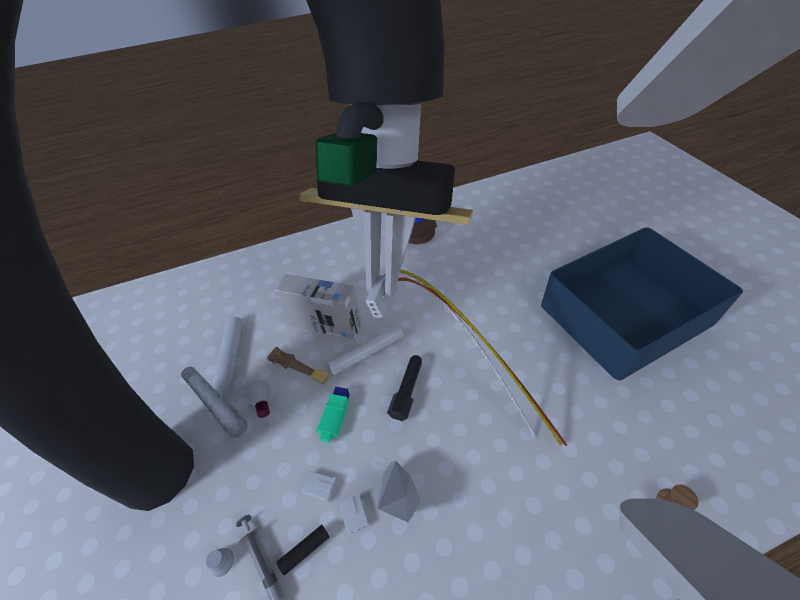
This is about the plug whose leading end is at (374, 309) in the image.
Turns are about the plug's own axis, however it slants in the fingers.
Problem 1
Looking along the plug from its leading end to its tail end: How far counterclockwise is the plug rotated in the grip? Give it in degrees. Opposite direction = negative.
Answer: 13
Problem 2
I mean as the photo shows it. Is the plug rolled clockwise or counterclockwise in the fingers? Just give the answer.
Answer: counterclockwise
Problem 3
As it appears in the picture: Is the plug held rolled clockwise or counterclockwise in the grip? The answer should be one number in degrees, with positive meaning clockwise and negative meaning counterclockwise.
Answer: -13
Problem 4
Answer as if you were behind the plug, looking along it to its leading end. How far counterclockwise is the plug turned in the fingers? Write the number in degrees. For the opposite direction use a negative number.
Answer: -13
